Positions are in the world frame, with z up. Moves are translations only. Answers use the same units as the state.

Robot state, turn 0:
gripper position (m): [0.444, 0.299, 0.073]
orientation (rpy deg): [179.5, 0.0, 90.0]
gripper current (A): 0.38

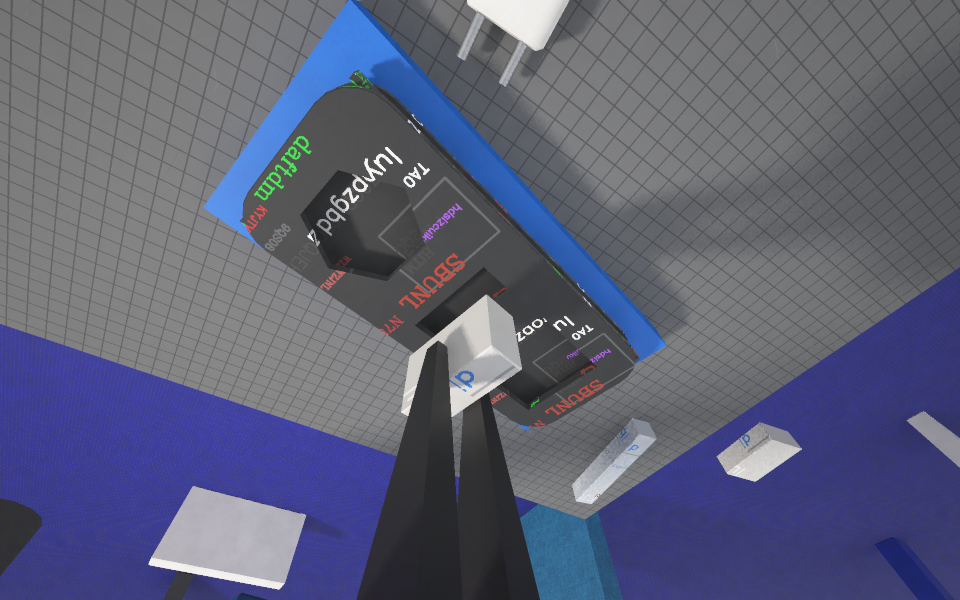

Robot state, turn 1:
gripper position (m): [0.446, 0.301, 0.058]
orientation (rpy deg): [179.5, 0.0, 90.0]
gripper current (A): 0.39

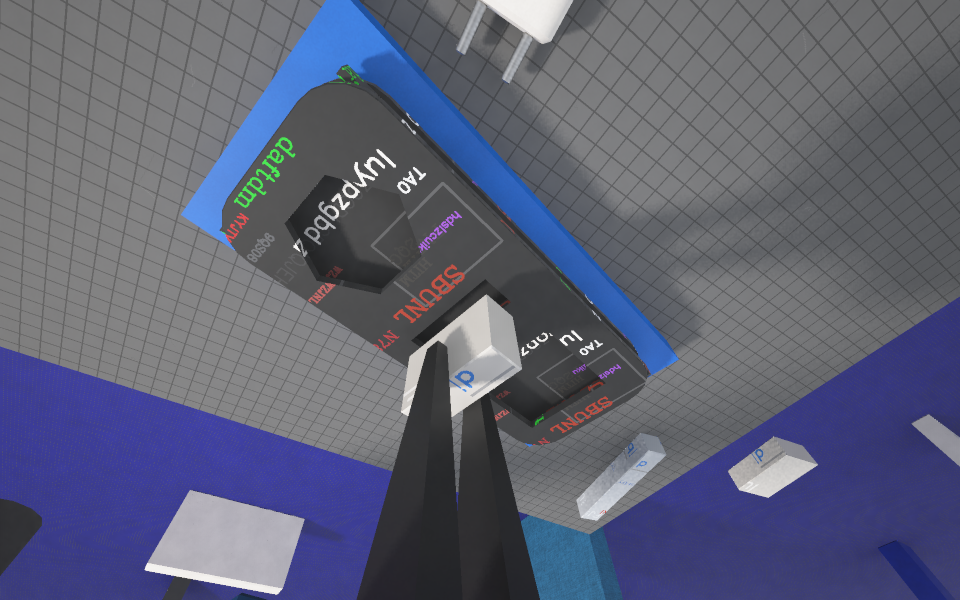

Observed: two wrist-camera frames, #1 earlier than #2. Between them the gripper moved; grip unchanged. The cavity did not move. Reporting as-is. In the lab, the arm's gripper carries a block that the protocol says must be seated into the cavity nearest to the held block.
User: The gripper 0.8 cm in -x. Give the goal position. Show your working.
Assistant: Now at [0.446, 0.301, 0.058]
Move by [-0.008, 0.000, 0.000]
x: 0.446 - 0.008 = 0.438
y: 0.301 + 0.000 = 0.301
z: 0.058 + 0.000 = 0.058
=> [0.438, 0.301, 0.058]
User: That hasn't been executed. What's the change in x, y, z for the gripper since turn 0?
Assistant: [0.002, 0.002, -0.015]
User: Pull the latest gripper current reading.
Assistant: 0.39 A
